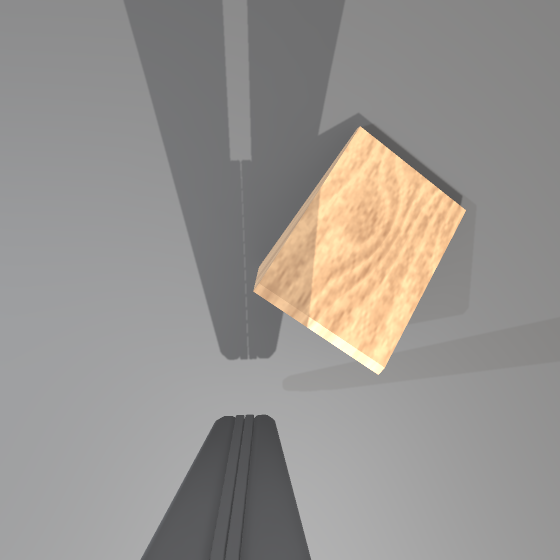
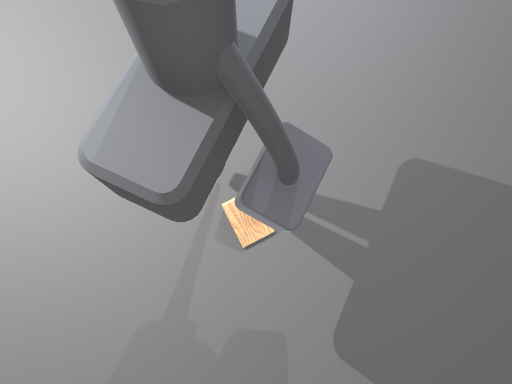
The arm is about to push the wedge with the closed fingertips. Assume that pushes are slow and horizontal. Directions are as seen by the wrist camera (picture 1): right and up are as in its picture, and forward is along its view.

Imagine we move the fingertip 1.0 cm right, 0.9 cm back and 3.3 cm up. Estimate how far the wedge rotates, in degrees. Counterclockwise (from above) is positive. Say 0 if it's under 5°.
-13
